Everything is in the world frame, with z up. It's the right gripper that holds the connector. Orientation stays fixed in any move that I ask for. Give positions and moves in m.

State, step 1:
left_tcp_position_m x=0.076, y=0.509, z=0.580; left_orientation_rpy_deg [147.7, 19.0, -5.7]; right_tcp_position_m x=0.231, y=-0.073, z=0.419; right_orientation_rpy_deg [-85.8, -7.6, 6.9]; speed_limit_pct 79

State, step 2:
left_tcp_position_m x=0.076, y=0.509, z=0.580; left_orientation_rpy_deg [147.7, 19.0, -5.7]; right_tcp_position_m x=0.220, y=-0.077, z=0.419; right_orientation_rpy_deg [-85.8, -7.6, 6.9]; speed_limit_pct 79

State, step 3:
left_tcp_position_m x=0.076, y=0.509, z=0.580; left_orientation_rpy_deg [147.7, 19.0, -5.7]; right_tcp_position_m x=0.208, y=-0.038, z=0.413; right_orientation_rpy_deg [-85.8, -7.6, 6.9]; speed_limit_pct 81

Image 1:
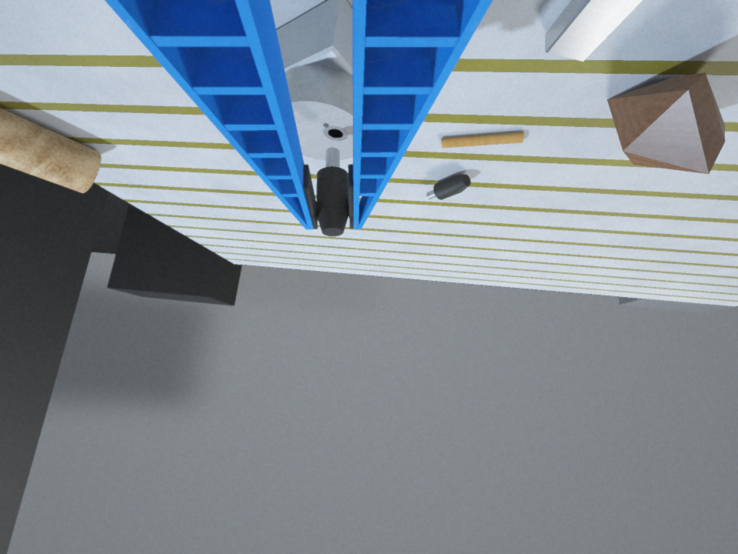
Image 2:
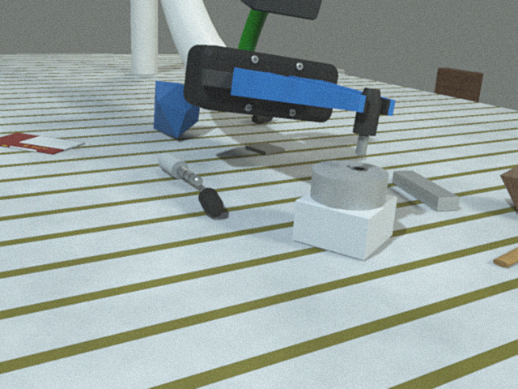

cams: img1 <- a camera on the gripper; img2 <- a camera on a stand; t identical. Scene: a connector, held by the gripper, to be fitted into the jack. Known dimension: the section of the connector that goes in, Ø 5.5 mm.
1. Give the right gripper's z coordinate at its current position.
0.413

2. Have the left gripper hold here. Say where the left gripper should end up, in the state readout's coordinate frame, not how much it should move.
x=0.076, y=0.509, z=0.580
